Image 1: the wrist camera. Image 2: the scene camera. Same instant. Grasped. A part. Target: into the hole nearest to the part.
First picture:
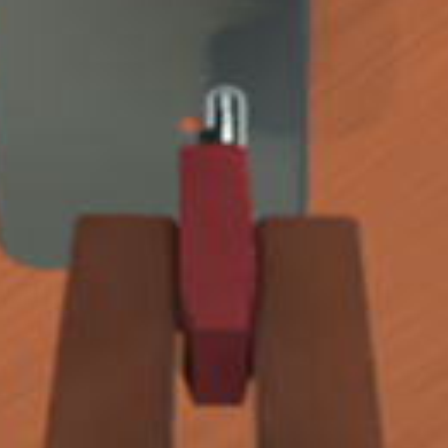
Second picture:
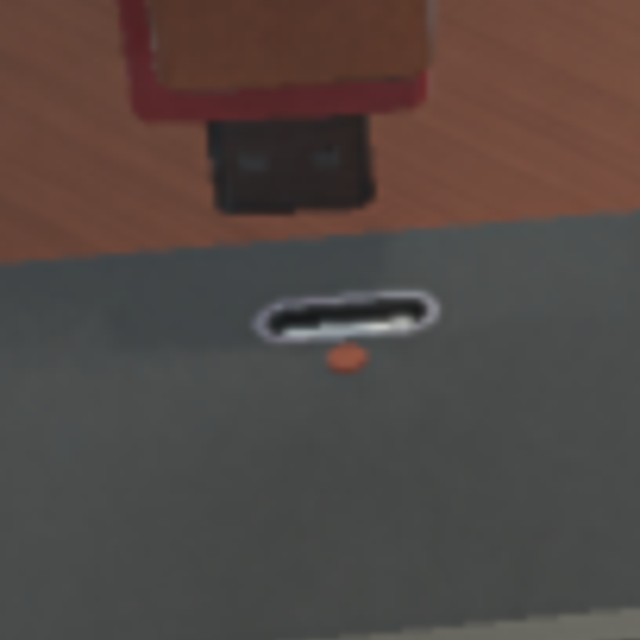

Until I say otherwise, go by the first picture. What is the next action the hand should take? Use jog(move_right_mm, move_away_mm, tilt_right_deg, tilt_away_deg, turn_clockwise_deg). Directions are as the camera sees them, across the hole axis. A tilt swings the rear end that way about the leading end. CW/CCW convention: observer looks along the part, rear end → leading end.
jog(1.8, 1.8, -2, -1, -2)

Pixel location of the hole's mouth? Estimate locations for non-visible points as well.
(226, 122)

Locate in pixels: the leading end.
(210, 156)

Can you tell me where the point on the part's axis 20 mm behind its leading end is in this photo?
(215, 285)

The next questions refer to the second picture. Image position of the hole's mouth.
(347, 317)

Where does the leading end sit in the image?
(295, 203)

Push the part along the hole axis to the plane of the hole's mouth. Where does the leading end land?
(312, 338)

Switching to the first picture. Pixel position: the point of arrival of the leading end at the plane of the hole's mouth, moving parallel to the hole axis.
(210, 109)

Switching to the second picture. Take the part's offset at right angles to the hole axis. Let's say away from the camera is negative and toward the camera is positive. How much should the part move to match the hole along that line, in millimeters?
-1.6 mm

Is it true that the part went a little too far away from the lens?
No
